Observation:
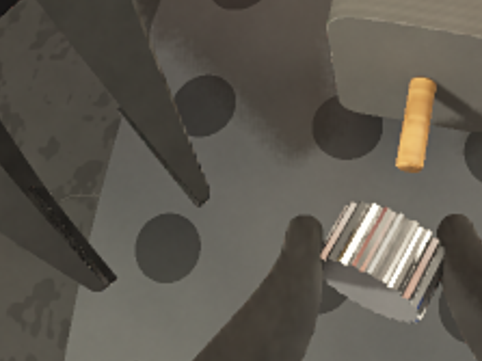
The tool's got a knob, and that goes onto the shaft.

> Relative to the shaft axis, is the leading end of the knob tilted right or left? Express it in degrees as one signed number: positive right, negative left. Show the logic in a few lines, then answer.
Leading end at (395, 237)
10 mm back along its center line: (374, 276)
If it were straight, that would be at (387, 282)
The difference has a component of 14.0 px left
At about 4.72 px/mm, that's 14.0 / 4.72 = 3.0 mm
Its rear end leans asin(3.0 / 10) = 17° that way, so its leading end points right
=> 17
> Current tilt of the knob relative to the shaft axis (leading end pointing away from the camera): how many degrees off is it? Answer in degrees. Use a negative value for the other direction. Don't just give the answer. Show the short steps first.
If it were straight, the knob would be seen about 80° from end-on
It's seen about 69° from end-on
Its rear end leans 80 - 69 = 11° toward the camera, so its leading end points away from the camera
=> 11
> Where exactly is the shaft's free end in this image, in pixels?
(408, 168)
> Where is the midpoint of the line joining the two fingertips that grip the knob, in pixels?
(380, 244)
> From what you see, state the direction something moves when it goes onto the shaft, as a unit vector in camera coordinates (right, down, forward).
[0.19, -0.97, 0.12]
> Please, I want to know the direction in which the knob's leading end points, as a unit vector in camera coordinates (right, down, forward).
[0.48, -0.83, 0.29]
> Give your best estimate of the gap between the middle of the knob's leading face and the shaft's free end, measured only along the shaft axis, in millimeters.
16.2 mm
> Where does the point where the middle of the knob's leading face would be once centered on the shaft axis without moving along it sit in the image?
(396, 239)
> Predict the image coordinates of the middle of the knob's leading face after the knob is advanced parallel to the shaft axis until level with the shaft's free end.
(408, 166)
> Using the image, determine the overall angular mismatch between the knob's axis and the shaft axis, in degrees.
21°
